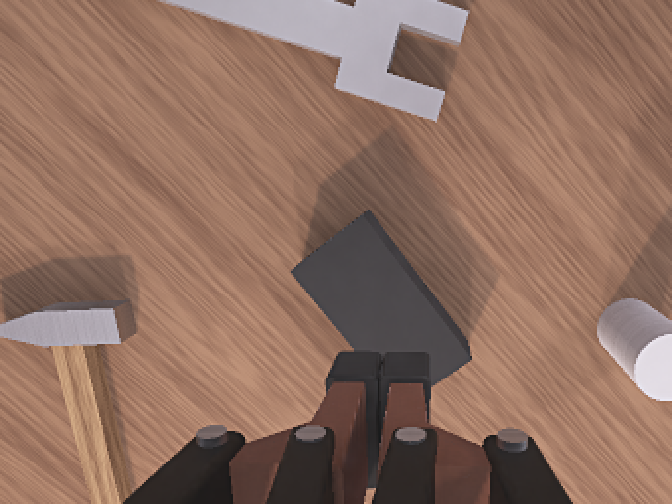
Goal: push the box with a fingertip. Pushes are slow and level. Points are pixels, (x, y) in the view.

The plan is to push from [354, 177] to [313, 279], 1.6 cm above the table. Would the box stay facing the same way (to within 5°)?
No.

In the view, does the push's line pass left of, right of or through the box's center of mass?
Left of it

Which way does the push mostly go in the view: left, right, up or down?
down
